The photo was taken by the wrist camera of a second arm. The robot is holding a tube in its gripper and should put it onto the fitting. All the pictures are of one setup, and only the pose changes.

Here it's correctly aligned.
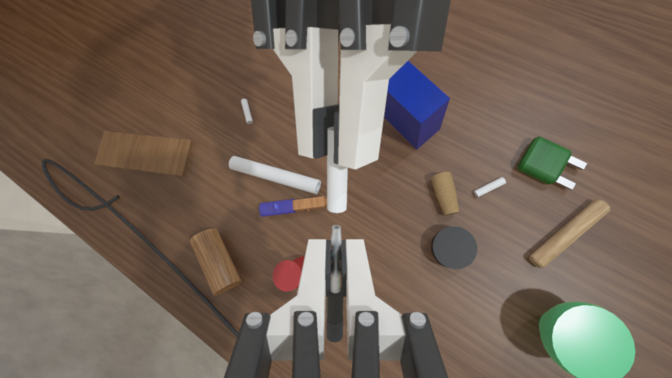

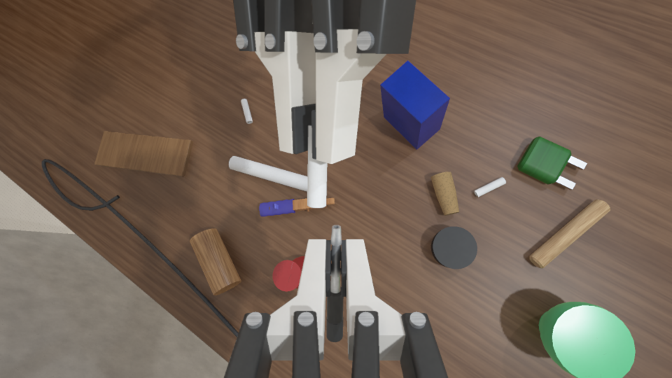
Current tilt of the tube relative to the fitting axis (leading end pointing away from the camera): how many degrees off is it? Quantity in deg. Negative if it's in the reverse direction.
-11

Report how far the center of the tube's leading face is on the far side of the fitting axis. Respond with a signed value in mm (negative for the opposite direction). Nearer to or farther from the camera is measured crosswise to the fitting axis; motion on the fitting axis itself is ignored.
3.6

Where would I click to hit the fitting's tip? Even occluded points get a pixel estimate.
x=336, y=227

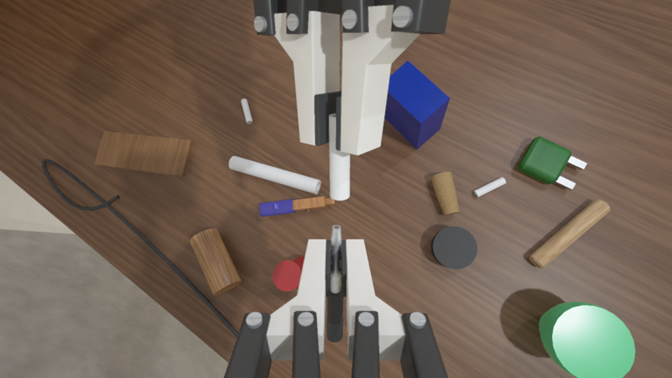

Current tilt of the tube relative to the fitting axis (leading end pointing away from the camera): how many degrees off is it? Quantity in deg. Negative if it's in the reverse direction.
2

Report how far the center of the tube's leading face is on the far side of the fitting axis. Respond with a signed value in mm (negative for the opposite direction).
1.4

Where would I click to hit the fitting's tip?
x=336, y=227

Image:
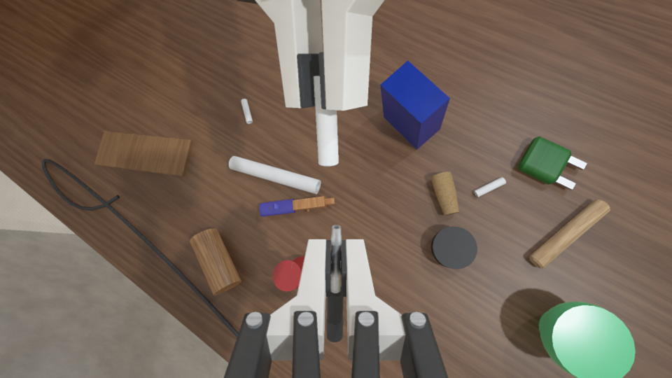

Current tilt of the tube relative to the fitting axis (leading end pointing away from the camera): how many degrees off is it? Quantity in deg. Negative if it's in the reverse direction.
-2

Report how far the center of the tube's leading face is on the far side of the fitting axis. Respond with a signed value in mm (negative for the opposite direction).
2.8

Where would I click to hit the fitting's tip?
x=336, y=227

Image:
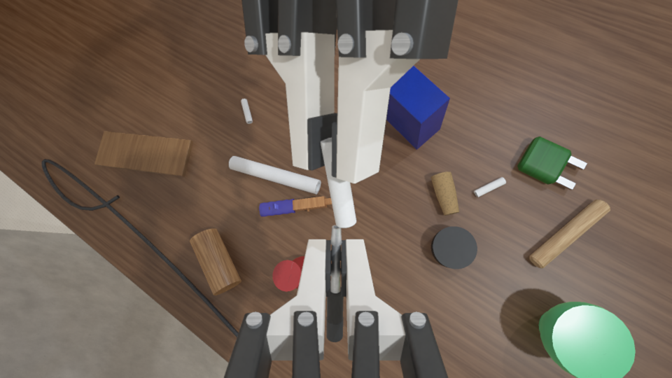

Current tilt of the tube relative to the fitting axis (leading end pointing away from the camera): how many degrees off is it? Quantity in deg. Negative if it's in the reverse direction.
-2

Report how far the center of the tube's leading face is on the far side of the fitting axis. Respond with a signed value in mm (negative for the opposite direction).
-8.3

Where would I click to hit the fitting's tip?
x=336, y=227

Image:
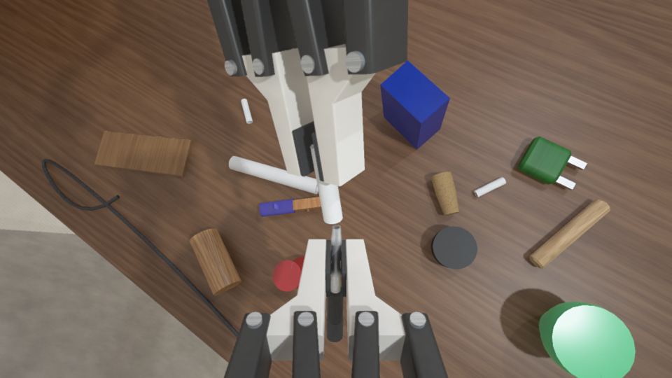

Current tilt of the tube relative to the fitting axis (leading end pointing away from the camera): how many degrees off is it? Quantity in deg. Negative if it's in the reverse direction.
5

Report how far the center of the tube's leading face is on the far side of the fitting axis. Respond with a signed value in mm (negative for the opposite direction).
1.0

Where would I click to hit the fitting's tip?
x=336, y=227

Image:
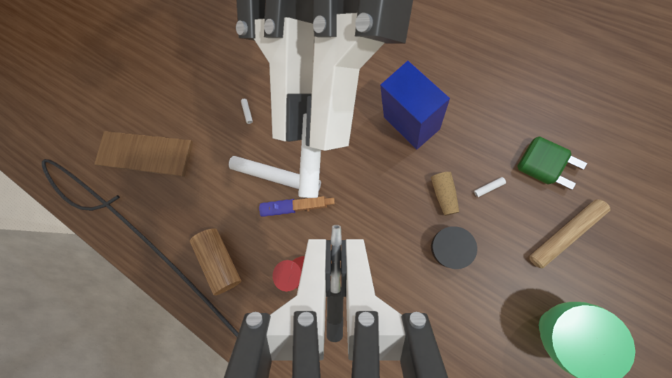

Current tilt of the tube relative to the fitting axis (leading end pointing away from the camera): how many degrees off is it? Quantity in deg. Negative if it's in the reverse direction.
-20

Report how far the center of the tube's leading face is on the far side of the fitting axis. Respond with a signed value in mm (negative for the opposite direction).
1.7

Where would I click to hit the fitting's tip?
x=336, y=227

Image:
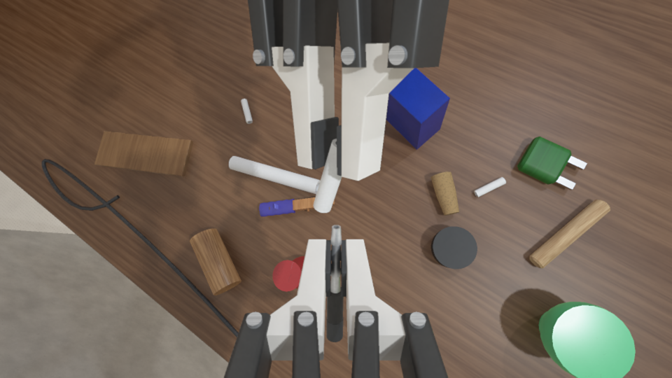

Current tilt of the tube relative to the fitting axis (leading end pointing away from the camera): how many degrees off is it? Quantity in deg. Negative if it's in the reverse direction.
16

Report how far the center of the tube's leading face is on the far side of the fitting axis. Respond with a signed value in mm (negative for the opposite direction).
8.8

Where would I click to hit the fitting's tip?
x=336, y=227
